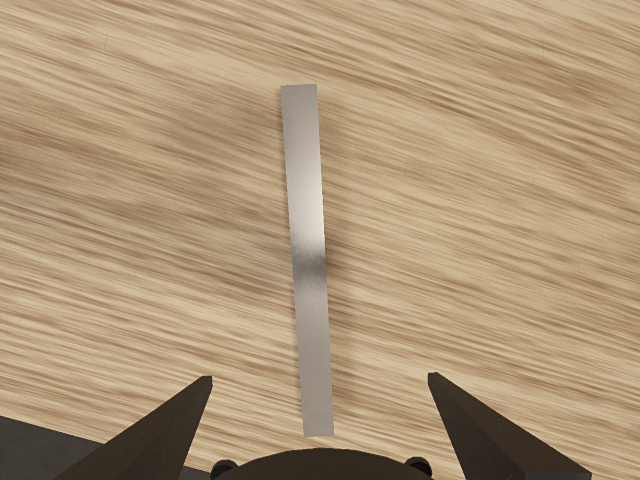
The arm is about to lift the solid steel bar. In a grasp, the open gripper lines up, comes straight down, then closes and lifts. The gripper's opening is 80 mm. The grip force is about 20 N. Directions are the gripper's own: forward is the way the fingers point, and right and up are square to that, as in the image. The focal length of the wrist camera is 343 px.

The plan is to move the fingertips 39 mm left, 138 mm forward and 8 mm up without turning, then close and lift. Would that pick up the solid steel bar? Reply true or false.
false

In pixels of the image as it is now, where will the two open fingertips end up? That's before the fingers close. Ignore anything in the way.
[215, 269] and [320, 267]

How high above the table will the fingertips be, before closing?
14 mm
